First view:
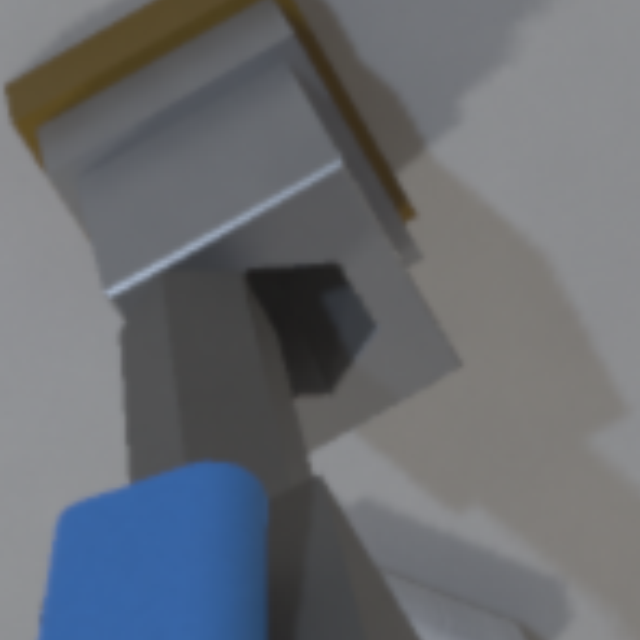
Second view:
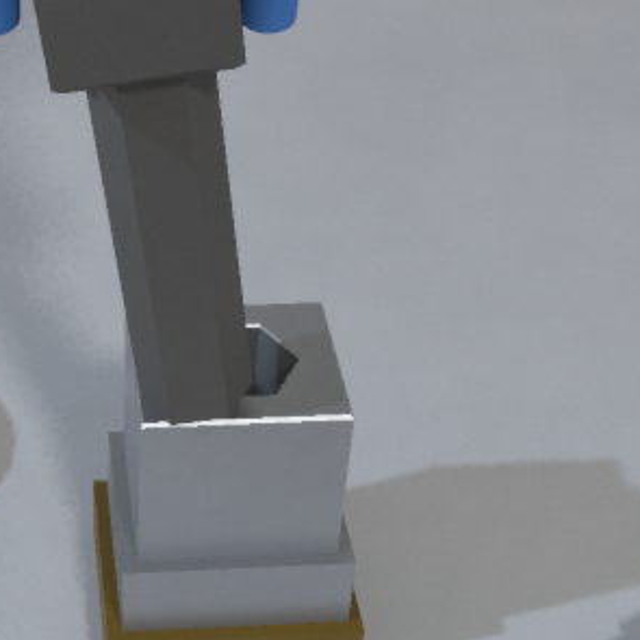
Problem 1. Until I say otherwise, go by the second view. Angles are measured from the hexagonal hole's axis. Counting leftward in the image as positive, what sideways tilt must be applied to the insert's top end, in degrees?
-8°

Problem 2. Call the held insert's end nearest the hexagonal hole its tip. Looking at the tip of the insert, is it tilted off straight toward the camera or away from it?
Away

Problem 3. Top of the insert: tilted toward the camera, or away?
Toward

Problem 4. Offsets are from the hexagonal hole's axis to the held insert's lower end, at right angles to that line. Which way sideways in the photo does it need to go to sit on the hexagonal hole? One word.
right

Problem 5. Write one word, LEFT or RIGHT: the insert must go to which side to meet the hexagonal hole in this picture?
RIGHT

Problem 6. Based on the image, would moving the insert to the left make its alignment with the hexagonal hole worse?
Yes

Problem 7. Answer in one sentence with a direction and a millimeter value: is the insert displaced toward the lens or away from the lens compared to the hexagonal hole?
It is displaced 7 mm toward the lens.

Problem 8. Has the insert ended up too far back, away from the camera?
No

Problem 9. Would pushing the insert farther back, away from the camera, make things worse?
No
